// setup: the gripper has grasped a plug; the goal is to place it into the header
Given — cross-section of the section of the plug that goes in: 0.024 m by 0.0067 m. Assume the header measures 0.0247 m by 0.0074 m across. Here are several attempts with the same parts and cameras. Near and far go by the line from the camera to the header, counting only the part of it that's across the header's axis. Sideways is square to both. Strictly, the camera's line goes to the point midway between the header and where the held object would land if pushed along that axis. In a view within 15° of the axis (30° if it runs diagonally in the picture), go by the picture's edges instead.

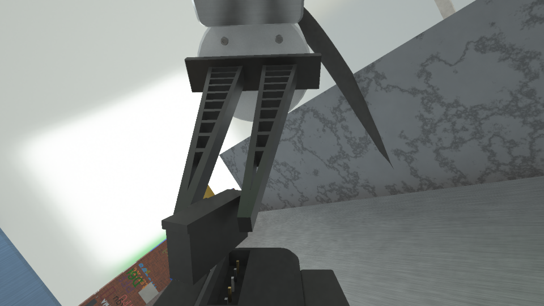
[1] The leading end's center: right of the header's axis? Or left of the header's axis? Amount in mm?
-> 4.5 mm left

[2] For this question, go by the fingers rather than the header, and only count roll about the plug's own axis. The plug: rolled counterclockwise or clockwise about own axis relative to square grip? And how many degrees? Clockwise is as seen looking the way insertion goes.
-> 22 degrees clockwise

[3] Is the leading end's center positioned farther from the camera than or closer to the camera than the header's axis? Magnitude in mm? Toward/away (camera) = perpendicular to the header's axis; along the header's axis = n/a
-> 3.7 mm closer

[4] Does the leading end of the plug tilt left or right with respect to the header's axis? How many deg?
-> 0 degrees

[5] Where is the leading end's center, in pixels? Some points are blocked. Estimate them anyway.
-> [214, 255]

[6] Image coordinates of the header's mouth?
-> [232, 272]

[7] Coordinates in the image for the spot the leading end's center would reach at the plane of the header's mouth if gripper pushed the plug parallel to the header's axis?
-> [216, 283]

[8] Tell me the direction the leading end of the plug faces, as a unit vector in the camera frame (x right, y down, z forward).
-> [0.02, 0.99, 0.14]

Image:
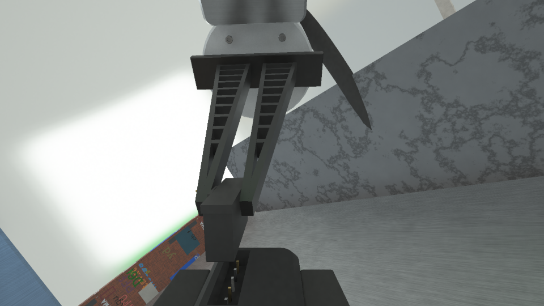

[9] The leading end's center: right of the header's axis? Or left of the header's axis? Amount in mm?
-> 0.0 mm

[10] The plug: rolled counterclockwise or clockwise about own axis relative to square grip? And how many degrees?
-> 0 degrees

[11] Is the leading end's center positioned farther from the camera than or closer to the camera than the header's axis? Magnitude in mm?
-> 0.0 mm

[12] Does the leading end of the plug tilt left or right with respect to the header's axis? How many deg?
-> 0 degrees

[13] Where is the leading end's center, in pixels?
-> [230, 238]

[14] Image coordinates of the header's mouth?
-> [232, 272]

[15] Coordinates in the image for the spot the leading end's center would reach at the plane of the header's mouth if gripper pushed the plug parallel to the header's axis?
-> [232, 272]

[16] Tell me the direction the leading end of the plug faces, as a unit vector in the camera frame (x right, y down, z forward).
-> [0.02, 0.99, 0.14]

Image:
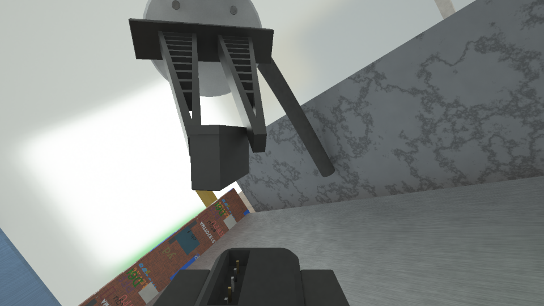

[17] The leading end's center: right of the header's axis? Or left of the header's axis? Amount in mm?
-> 0.7 mm left

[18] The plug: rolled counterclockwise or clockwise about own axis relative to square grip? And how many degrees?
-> 25 degrees clockwise

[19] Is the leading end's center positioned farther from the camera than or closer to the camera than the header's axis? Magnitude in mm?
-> 1.7 mm closer

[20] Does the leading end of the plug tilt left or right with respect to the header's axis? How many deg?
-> 2 degrees left

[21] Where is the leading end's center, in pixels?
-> [225, 180]

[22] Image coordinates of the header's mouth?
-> [232, 272]

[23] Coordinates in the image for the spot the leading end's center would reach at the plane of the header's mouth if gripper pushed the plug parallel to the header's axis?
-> [229, 276]

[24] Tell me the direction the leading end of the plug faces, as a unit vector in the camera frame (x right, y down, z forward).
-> [0.00, 1.00, 0.08]

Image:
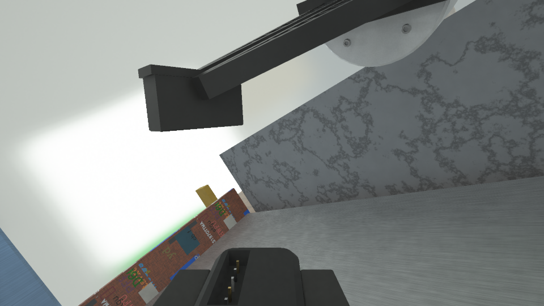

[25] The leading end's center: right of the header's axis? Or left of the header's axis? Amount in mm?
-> 6.3 mm left

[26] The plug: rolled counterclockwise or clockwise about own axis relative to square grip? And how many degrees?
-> 0 degrees

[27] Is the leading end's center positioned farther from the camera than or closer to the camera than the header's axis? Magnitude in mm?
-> 1.7 mm farther

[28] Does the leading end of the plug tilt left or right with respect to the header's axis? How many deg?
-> 1 degree right

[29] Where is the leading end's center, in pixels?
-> [200, 128]

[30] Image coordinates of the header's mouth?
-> [232, 272]

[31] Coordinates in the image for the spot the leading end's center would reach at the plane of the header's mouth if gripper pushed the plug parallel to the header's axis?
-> [209, 272]

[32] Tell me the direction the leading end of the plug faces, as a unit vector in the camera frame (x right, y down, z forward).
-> [0.04, 0.99, 0.16]

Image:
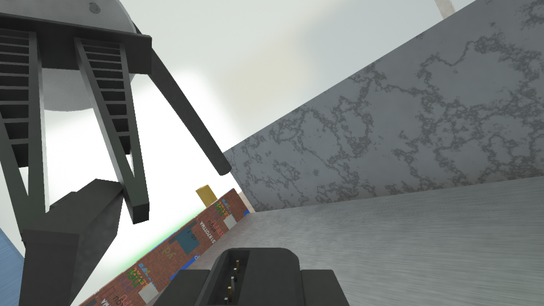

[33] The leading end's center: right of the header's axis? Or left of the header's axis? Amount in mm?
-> 33.3 mm left

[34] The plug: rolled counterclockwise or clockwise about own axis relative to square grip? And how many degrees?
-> 26 degrees clockwise

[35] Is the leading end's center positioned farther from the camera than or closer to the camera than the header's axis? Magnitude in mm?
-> 4.4 mm closer

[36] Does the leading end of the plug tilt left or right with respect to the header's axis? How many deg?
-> 14 degrees left

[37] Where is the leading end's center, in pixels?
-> [79, 264]

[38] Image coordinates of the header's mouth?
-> [232, 272]

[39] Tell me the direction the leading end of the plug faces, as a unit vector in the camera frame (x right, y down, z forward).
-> [-0.25, 0.96, 0.13]
